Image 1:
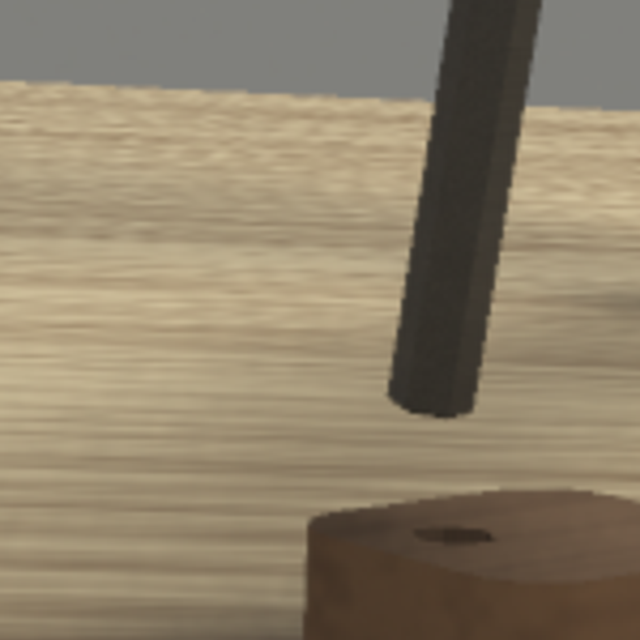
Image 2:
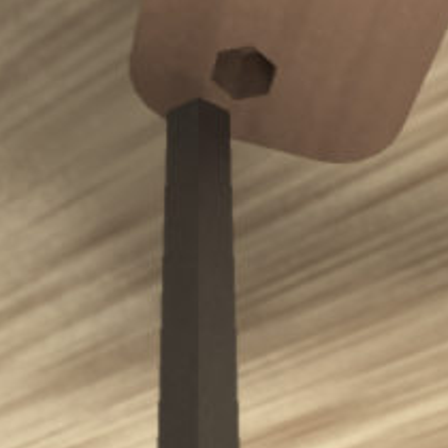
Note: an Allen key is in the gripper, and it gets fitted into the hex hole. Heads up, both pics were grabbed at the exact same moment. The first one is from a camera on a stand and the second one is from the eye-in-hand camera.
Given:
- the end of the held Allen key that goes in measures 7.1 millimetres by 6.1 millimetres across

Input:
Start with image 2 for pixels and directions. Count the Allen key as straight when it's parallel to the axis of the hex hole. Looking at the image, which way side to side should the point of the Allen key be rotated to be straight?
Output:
Right

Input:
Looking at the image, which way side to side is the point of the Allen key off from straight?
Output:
Left

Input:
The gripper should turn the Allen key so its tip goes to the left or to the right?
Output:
So the tip goes to the right.

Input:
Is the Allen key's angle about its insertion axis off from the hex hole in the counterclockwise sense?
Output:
Yes.

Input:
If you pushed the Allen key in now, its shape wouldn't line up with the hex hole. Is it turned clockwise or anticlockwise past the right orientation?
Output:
It's turned anticlockwise past it.

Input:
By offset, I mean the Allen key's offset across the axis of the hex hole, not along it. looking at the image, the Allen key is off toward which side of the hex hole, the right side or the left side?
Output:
the left side

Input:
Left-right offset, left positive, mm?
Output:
4 mm
